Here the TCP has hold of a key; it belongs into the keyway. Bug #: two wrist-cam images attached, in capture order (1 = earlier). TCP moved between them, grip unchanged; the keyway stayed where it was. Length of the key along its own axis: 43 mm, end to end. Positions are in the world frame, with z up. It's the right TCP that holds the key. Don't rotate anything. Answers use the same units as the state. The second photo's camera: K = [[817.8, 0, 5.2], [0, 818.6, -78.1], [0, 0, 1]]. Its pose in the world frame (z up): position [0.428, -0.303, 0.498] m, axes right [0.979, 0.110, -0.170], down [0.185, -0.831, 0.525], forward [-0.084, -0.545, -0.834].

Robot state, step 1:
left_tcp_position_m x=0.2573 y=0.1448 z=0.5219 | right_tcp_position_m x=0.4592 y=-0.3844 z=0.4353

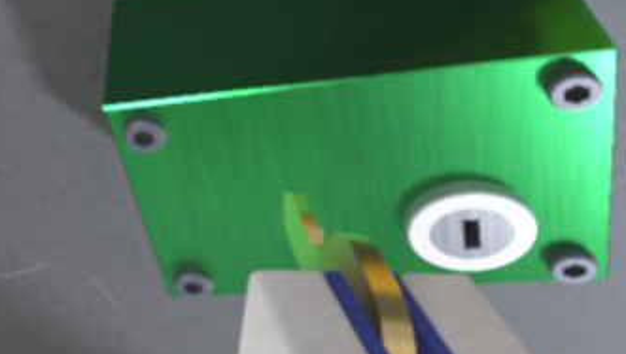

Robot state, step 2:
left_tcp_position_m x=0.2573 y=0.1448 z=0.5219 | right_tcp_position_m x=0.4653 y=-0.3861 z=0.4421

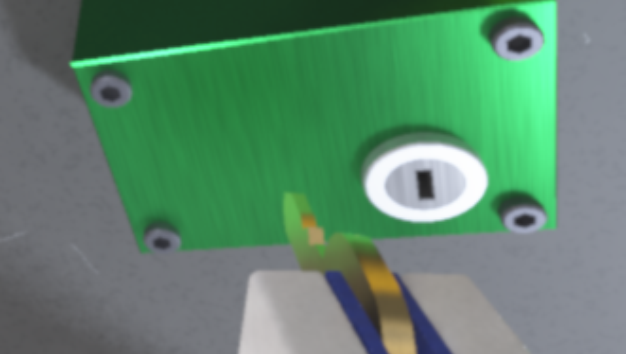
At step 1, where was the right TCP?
x=0.4592 y=-0.3844 z=0.4353
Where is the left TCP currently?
x=0.2573 y=0.1448 z=0.5219
